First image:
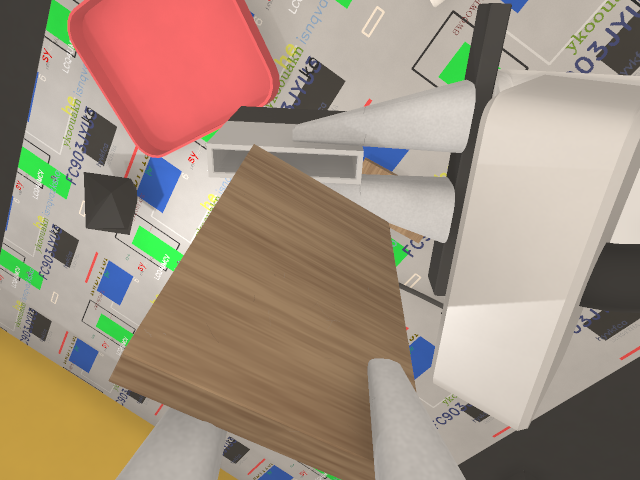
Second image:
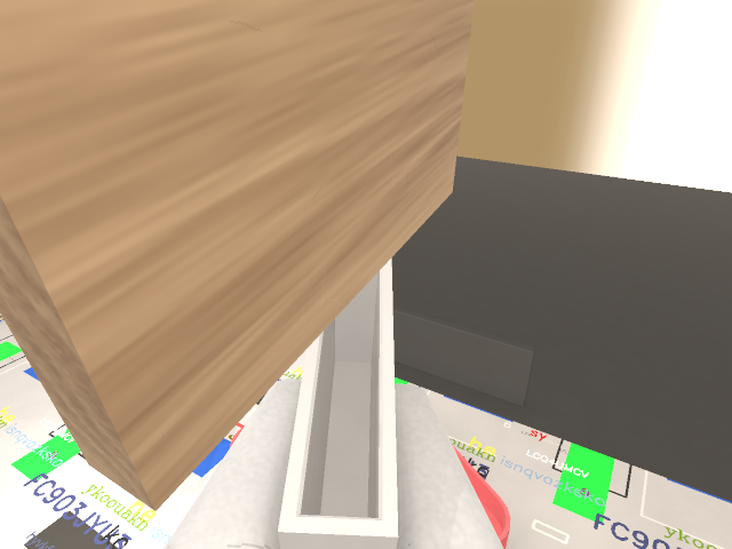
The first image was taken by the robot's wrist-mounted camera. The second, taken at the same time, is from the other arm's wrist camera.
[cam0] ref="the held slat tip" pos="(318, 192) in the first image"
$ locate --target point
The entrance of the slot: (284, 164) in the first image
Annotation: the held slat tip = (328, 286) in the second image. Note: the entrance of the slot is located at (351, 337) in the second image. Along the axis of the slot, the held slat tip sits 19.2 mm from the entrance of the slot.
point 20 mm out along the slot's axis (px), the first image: (279, 185)
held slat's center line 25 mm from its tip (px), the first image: (312, 232)
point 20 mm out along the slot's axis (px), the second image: (355, 213)
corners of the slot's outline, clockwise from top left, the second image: (335, 235), (380, 237), (378, 516), (300, 512)
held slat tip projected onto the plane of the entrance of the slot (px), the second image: (329, 409)
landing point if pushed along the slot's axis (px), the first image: (319, 171)
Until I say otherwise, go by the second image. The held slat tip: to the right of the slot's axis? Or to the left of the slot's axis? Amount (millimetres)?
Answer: 3 mm left
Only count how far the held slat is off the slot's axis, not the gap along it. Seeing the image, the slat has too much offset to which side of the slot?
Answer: The left
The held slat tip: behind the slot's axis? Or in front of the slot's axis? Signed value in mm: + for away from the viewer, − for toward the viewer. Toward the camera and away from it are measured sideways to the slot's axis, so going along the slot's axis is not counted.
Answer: -12
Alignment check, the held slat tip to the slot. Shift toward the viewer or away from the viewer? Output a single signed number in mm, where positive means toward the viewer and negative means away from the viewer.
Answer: -12
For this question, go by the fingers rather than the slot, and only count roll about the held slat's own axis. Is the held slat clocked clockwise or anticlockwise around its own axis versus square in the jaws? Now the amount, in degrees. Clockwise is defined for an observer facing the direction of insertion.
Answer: 28 degrees clockwise
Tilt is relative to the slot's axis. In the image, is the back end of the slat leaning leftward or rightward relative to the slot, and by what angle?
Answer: Leftward, 2°
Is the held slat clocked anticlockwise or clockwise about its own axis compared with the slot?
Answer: clockwise
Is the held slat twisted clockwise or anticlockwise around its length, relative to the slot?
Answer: clockwise
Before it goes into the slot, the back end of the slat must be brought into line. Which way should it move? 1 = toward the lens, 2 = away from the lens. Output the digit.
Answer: 1
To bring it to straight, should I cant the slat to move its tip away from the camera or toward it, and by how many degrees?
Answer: Tip away from the camera, 3°
